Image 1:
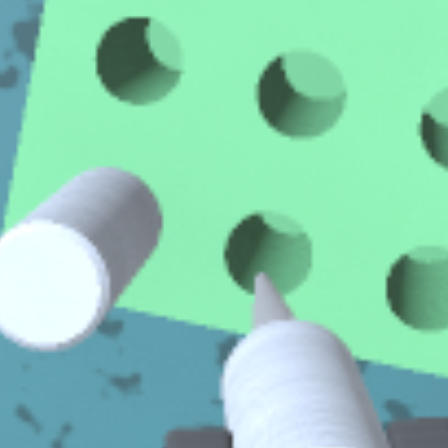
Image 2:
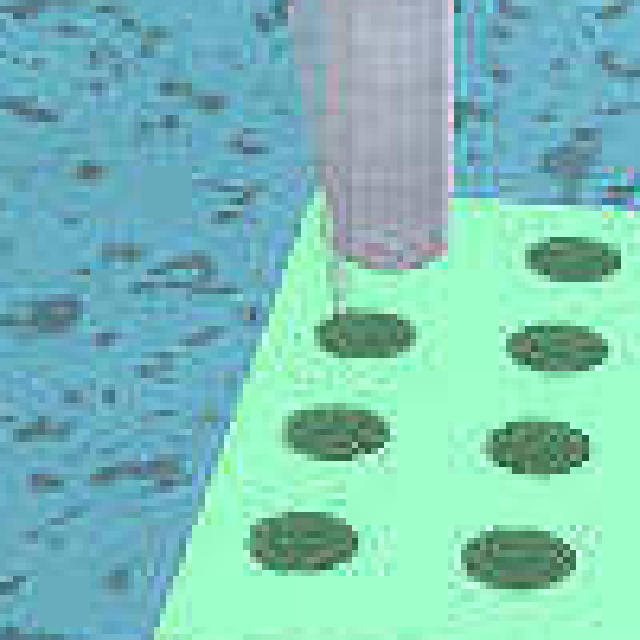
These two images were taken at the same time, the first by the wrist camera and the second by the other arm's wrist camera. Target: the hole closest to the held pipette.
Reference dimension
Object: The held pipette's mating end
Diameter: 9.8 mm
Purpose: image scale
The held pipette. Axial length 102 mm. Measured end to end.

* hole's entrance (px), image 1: x=268, y=255
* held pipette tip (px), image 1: x=261, y=278
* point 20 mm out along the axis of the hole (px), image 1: x=256, y=282
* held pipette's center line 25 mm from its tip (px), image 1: x=273, y=323
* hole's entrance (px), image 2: x=364, y=334
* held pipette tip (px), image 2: x=340, y=311
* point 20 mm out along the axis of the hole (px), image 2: x=363, y=185
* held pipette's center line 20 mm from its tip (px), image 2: x=333, y=174
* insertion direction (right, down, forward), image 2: [-0.02, 0.78, 0.63]
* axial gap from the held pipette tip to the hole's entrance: 3 mm
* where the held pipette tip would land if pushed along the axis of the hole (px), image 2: x=340, y=332
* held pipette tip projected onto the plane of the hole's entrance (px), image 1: x=263, y=274

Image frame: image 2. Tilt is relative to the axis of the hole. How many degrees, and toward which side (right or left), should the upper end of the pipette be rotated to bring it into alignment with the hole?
2° to the right

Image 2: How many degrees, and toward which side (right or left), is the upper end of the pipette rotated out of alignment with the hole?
2° to the left

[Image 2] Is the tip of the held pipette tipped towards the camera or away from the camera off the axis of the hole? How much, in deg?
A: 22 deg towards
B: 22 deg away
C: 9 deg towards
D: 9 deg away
D

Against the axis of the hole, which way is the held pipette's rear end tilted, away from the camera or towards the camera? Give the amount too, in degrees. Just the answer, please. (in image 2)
9 deg towards

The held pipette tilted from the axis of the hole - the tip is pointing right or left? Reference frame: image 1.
left
